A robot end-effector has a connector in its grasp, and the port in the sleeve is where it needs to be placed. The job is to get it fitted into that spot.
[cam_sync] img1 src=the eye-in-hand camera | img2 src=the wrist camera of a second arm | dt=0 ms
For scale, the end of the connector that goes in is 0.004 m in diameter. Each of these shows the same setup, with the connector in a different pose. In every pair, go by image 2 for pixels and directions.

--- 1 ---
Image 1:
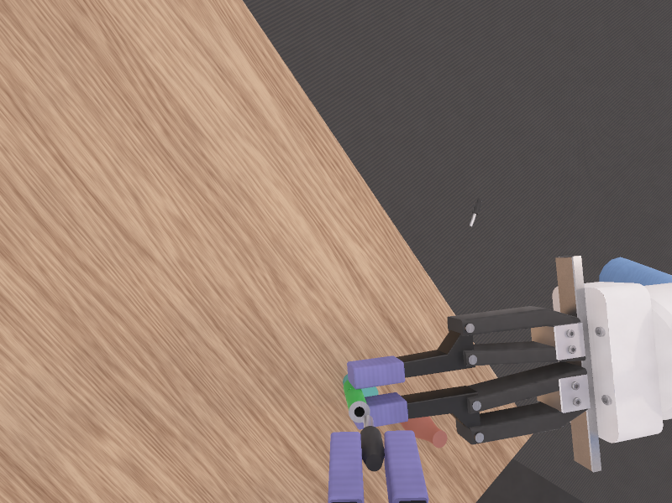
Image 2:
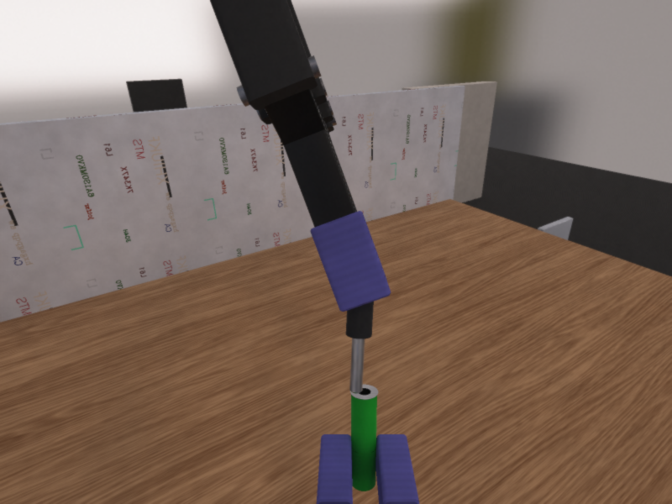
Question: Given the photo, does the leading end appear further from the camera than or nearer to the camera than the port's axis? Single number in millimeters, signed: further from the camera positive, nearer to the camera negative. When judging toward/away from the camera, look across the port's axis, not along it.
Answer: -3

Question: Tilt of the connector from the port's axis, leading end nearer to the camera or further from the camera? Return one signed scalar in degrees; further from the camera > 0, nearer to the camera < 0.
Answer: -5

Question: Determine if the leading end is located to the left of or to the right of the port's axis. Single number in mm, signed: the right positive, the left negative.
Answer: -3
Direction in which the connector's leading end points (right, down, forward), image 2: [-0.05, 0.99, 0.10]

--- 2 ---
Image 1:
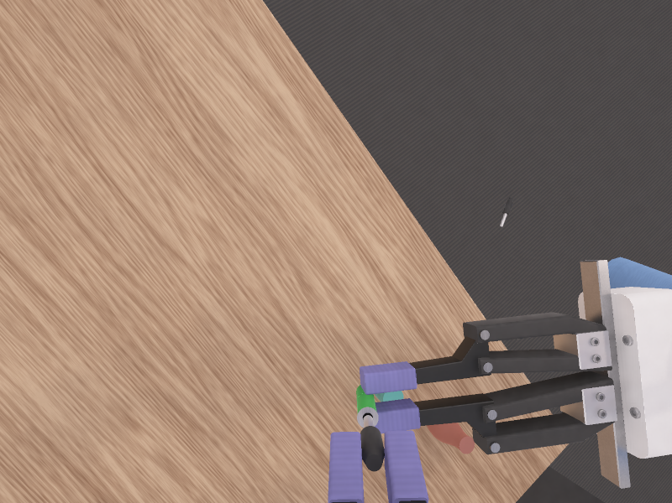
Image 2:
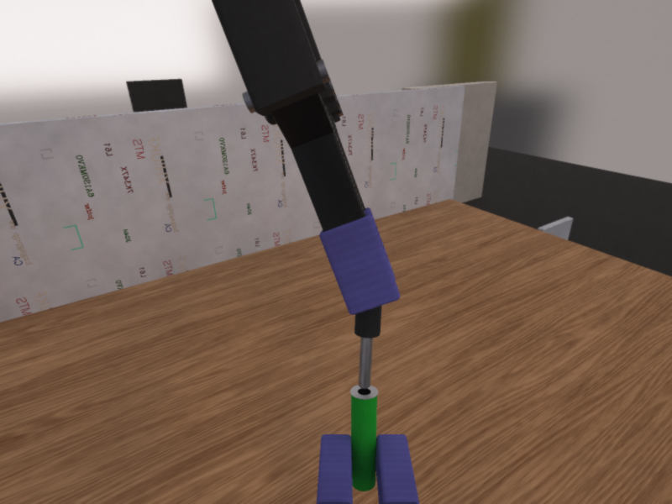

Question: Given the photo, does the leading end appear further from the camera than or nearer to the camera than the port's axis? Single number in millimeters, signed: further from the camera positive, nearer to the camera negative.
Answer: 0

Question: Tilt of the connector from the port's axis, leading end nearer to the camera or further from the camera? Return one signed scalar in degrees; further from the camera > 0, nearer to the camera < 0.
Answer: 0

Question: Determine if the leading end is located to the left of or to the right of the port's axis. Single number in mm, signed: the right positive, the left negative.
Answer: 0
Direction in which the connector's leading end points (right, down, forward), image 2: [-0.04, 0.98, 0.19]
